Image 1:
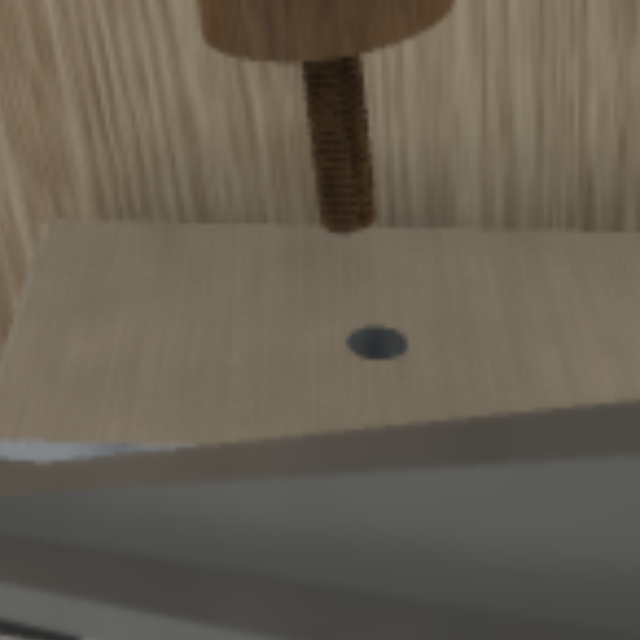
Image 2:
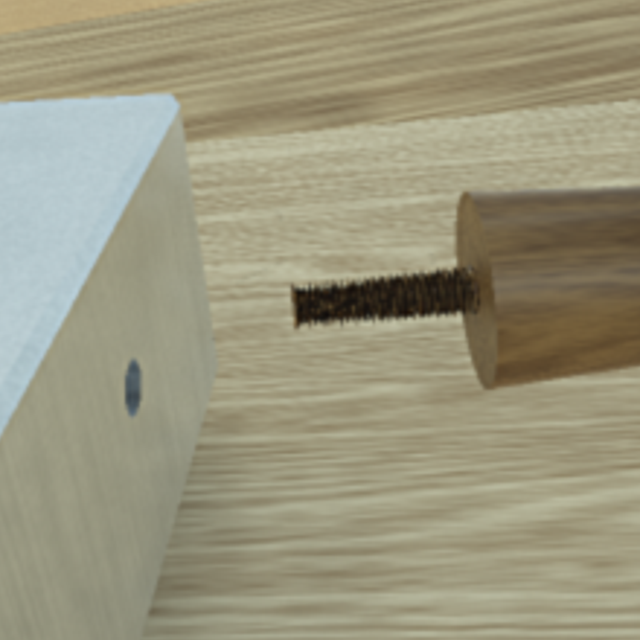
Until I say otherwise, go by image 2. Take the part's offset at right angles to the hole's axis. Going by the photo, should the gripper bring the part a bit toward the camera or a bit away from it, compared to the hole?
A bit away from the camera, 1.5 mm.
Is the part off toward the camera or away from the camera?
toward the camera
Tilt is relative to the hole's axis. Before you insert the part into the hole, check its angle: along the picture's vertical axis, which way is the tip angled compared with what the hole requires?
Down
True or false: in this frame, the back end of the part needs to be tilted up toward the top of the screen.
False
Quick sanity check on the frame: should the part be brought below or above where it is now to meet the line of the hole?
Below
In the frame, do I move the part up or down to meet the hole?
down
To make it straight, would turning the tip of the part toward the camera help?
No
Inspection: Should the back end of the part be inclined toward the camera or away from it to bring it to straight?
The back end should be inclined 6.8° toward the camera.
